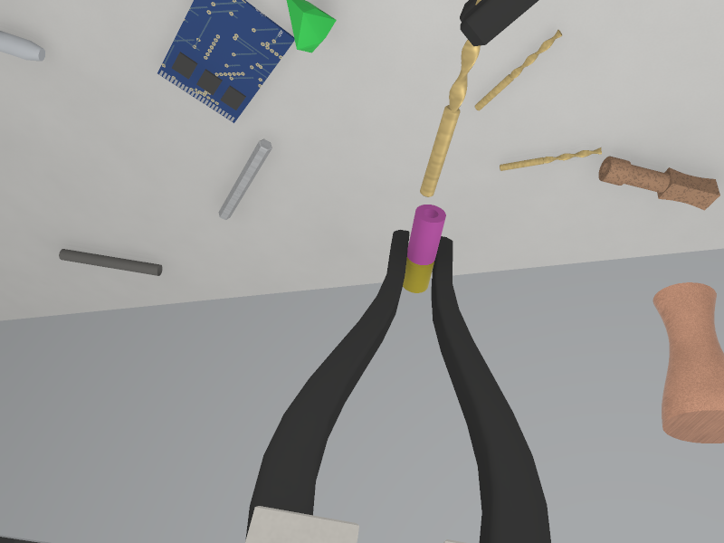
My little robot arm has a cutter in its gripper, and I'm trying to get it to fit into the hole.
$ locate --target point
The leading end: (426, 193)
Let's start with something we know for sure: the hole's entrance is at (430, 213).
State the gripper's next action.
Swing the cutter's rear end 4.2 degrees left, pivoting on its leading end. Move the cutter 2 mm right and 3 mm toward the camera. Then push it straight in.
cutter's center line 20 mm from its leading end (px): (449, 120)
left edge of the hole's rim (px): (423, 211)
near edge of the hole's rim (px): (429, 217)
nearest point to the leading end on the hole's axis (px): (433, 202)
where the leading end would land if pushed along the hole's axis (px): (424, 204)
